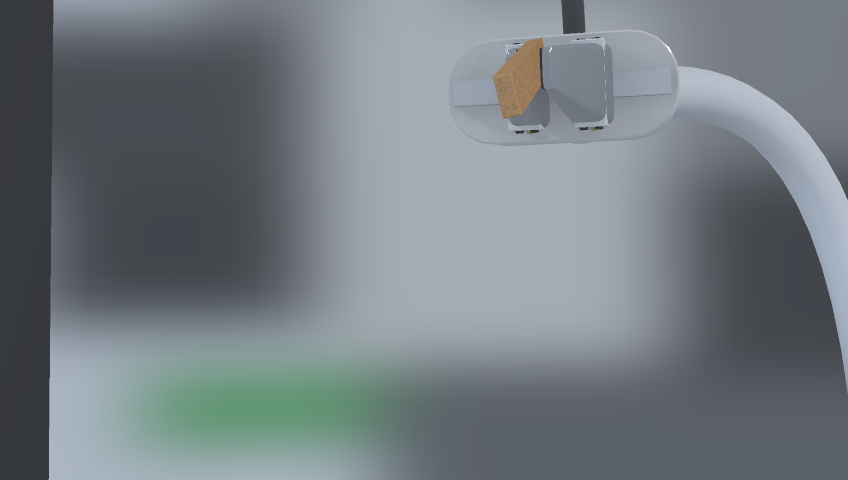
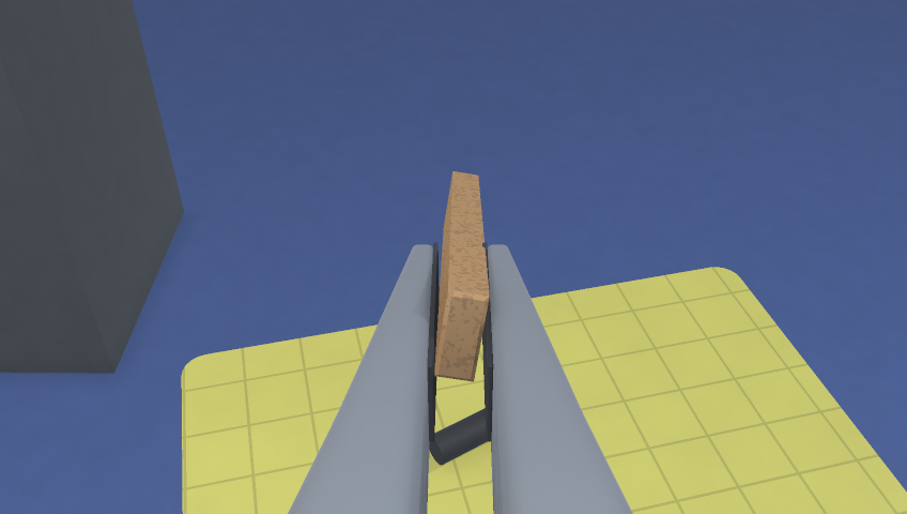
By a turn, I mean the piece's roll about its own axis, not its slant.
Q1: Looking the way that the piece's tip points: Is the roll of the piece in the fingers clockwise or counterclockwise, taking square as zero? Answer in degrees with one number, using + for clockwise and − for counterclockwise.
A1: 9
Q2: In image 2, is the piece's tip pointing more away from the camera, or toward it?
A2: Away
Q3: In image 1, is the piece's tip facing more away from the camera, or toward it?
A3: Toward
